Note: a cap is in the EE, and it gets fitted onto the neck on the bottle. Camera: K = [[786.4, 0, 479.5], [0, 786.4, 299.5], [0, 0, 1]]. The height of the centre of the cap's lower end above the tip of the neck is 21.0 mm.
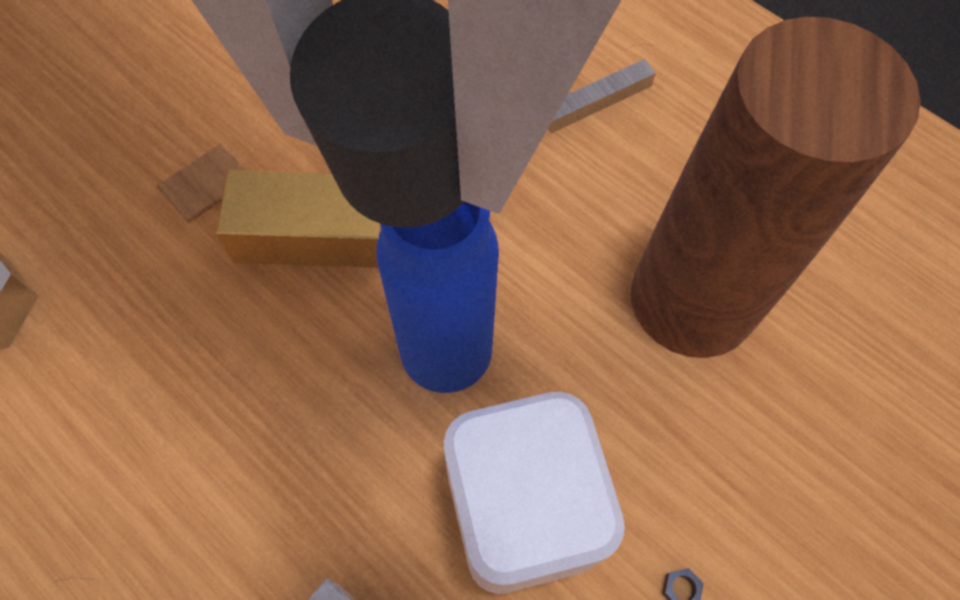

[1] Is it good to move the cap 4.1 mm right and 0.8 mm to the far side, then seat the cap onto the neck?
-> Not yet. Tilt the cap's back end 4.1° right and 7.1° to the far side, pivoting on its lower end. Then make that move, and guide it straight on.
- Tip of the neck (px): (434, 208)
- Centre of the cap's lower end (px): (408, 158)
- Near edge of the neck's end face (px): (439, 256)
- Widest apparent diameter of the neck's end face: 107 px
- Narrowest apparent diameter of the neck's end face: 92 px
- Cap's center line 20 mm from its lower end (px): (392, 103)
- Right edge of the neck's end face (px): (487, 203)
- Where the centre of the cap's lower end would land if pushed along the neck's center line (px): (415, 213)
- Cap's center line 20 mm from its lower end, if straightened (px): (399, 90)
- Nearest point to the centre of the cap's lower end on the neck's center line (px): (429, 152)
